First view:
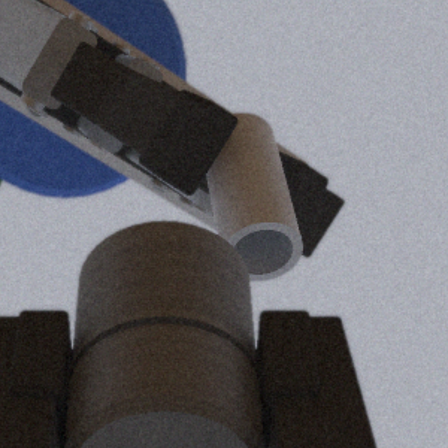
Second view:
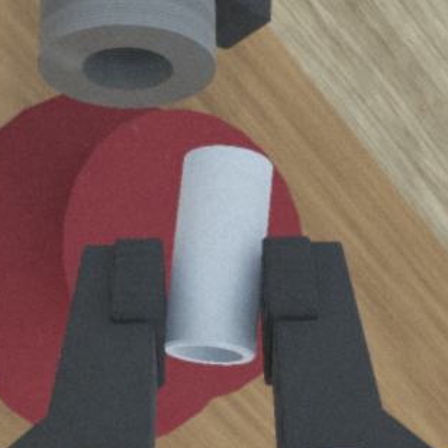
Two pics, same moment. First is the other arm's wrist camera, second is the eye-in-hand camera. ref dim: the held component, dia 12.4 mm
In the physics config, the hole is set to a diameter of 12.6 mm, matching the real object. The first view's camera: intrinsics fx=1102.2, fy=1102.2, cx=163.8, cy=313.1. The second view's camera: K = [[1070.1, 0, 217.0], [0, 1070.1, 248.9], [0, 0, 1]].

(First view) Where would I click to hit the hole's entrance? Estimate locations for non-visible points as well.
[164, 288]
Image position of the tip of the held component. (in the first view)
[262, 252]
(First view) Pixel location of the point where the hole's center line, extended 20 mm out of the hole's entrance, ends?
[164, 202]
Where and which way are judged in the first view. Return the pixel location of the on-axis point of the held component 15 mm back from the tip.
[248, 188]
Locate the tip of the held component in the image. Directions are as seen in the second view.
[228, 164]
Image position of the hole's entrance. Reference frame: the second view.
[127, 69]
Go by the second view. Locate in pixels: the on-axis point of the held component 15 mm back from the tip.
[217, 266]
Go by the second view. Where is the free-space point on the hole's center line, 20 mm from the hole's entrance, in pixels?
[126, 206]
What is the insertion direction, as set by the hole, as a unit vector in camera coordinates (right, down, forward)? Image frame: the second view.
[-0.02, -0.95, 0.31]
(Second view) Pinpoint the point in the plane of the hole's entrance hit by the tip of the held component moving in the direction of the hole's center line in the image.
[226, 89]
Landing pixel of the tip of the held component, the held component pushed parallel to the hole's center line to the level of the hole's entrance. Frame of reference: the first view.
[267, 303]
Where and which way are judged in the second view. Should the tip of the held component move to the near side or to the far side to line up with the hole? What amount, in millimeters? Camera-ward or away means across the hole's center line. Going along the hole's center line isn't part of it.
6.1 mm to the near side
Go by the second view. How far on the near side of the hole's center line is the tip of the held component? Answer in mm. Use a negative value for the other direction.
-6.1
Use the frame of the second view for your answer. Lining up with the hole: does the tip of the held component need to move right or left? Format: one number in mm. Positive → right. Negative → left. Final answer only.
-13.8
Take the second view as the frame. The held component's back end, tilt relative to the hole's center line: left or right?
Left
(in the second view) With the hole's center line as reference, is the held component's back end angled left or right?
Left
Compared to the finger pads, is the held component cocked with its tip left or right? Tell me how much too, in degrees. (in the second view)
7° right
